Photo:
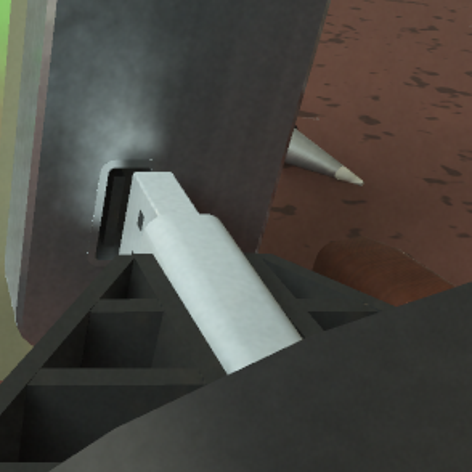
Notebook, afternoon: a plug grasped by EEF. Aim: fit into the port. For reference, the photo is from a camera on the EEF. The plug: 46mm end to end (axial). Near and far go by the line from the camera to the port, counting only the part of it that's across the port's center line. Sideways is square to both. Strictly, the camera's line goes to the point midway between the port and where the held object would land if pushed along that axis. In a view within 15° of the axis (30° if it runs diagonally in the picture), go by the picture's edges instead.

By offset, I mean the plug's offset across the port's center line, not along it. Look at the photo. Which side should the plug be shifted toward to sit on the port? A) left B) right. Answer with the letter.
A

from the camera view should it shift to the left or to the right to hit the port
to the left

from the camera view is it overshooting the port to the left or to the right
to the right
